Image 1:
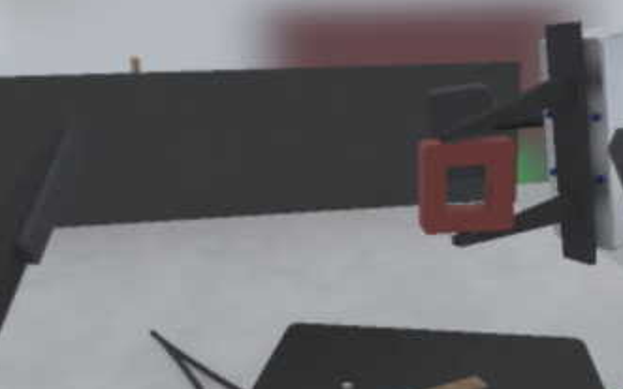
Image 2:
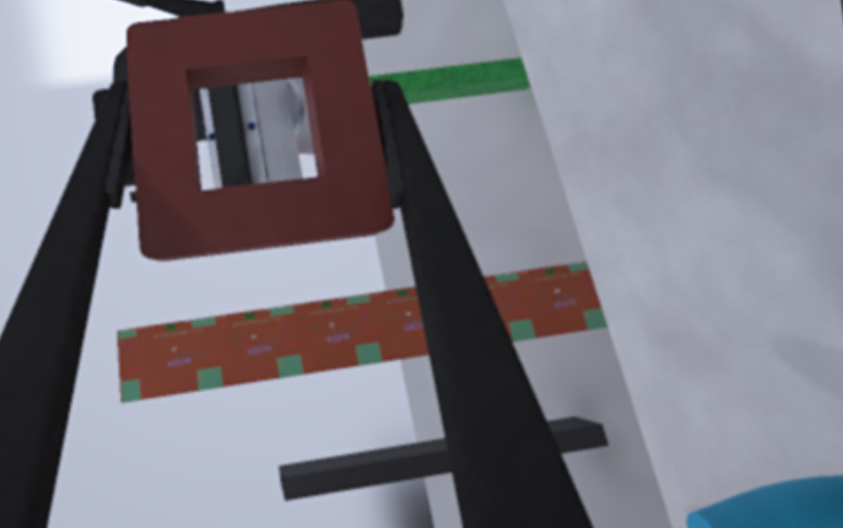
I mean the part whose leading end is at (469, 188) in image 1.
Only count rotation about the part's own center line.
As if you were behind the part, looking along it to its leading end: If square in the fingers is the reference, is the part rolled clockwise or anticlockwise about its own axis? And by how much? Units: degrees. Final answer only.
7° anticlockwise
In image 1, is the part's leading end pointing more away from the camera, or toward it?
toward
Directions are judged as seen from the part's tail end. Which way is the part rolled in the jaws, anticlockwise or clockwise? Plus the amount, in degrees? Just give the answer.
7° anticlockwise
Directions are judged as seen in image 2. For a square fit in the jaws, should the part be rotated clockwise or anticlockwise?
clockwise
